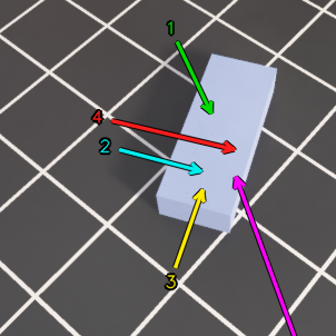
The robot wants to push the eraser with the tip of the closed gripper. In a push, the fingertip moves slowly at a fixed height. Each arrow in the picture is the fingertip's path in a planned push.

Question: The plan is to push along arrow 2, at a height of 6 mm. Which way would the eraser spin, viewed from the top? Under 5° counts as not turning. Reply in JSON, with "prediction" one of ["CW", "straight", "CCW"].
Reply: {"prediction": "CCW"}
